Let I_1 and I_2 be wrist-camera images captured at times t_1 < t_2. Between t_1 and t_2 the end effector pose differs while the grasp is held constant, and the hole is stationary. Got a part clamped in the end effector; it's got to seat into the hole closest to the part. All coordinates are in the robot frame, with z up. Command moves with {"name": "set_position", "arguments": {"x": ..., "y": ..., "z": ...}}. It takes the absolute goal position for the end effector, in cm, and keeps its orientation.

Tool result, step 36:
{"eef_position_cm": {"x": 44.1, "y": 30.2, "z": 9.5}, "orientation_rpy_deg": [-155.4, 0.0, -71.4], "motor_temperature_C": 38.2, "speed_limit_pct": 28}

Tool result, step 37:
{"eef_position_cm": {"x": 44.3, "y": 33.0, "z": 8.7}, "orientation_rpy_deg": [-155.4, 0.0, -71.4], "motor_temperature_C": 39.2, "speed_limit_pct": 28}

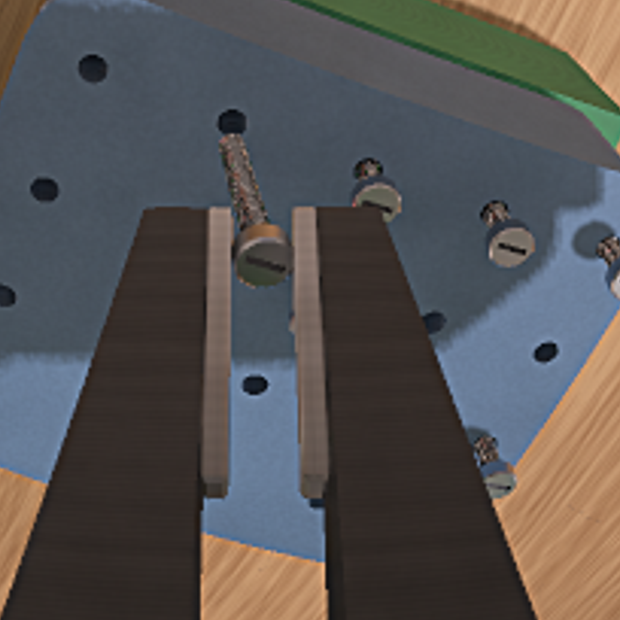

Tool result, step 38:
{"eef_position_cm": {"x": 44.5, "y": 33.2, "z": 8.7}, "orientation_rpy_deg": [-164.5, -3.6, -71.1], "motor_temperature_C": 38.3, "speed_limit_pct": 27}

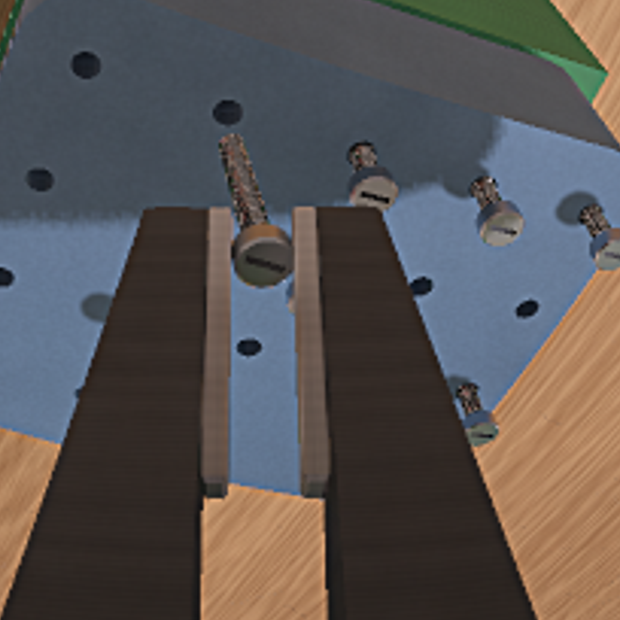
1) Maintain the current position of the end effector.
{"name": "set_position", "arguments": {"x": 44.5, "y": 33.2, "z": 8.7}}
